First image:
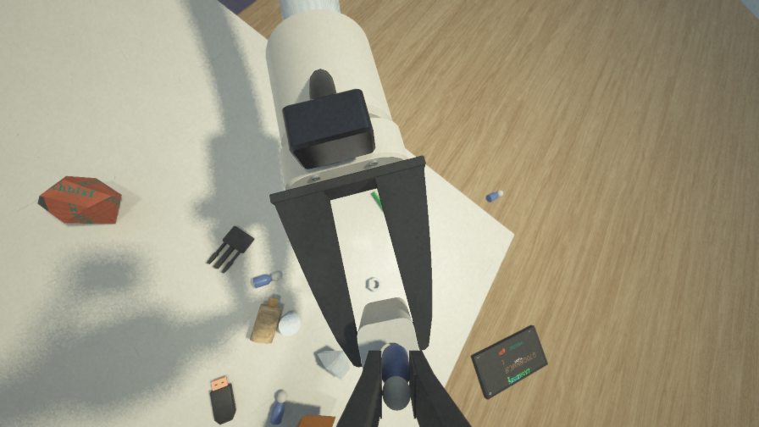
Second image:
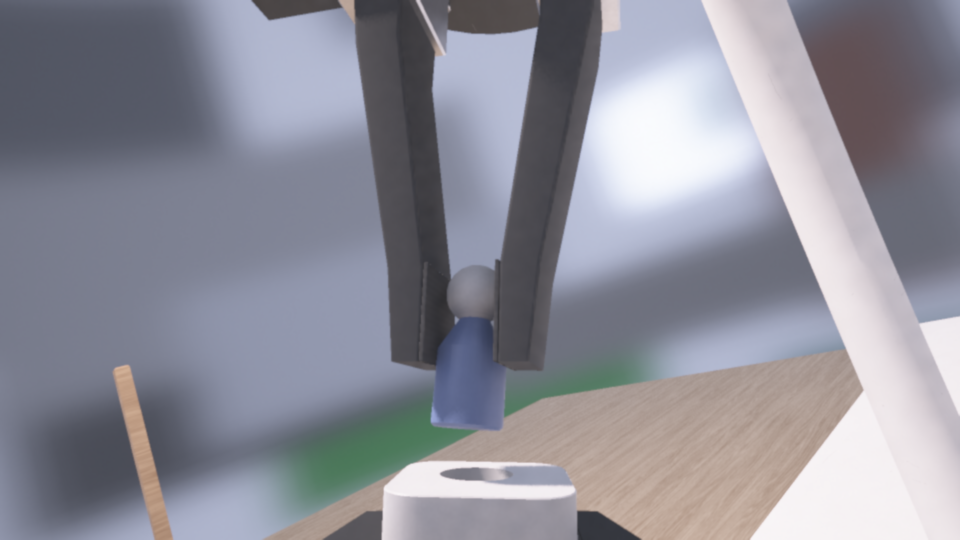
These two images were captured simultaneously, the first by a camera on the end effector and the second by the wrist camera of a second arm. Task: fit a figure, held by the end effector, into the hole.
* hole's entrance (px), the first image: (392, 355)
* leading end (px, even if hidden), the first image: (395, 356)
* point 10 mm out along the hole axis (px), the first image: (393, 365)
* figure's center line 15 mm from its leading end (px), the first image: (395, 377)
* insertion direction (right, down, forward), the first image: [0.01, 0.07, 1.00]
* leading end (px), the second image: (466, 428)
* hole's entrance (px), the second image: (476, 473)
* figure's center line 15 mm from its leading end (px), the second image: (473, 343)
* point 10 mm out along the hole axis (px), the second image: (477, 415)
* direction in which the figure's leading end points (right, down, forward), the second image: [-0.07, 0.95, -0.31]
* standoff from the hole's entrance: 8.0 mm
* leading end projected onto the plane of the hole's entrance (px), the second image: (466, 476)
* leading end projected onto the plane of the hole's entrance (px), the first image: (394, 349)
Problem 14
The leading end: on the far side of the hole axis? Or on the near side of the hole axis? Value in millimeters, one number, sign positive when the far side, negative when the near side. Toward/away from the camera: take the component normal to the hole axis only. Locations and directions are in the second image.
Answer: -2.8
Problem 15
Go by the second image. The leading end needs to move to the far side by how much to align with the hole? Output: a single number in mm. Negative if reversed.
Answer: 2.8
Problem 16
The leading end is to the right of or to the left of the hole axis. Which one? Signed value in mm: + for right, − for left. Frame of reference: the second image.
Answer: -1.8
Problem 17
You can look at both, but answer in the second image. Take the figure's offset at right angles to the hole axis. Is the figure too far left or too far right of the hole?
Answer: left
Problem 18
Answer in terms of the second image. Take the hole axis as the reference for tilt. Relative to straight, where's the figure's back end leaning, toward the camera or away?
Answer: It's leaning away from the camera.
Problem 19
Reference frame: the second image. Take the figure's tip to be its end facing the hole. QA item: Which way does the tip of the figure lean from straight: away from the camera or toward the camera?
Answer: The tip leans 7.6° toward the camera.
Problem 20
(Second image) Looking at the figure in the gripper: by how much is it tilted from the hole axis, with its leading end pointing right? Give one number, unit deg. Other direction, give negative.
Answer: -3.6
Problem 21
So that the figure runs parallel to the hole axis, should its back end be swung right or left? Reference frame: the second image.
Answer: left
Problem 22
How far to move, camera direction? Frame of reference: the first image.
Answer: 3.1 mm away from the camera.
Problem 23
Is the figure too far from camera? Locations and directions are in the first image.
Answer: No
